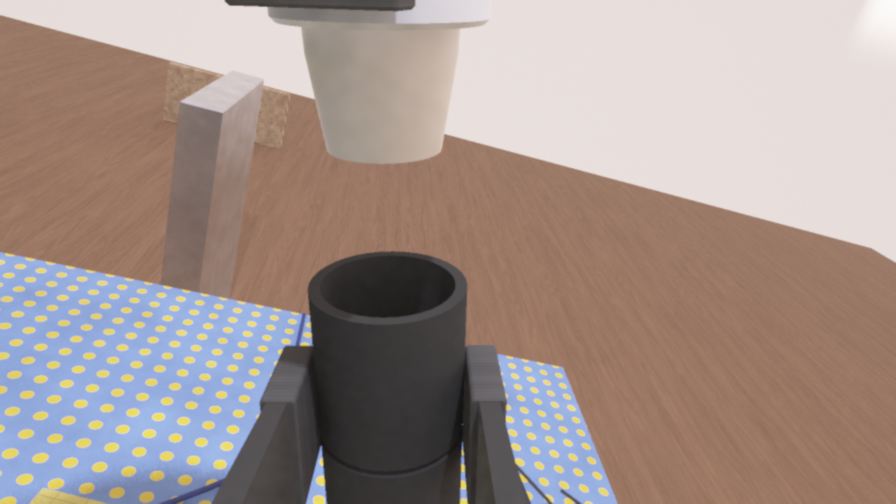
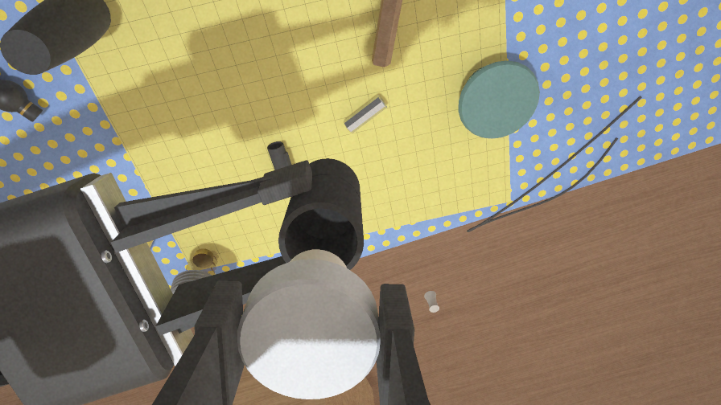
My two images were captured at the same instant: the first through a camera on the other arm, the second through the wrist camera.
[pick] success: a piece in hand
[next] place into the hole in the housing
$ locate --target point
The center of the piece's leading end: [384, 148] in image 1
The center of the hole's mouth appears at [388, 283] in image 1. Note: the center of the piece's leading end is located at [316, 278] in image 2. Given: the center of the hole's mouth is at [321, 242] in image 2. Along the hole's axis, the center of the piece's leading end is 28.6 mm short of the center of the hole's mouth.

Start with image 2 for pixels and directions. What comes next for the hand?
It's lined up and straight, so slide it straight in.
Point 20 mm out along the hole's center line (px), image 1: [386, 191]
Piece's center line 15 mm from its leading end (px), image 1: [382, 65]
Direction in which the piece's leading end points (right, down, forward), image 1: [-0.02, 0.91, 0.41]
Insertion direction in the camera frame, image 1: [-0.02, 0.91, 0.41]
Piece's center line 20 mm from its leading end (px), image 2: [312, 312]
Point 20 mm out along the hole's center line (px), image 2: [318, 266]
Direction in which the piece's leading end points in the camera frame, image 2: [-0.02, -0.34, 0.94]
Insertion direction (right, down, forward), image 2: [-0.02, -0.34, 0.94]
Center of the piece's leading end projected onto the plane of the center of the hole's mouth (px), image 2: [321, 242]
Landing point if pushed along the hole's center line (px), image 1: [388, 283]
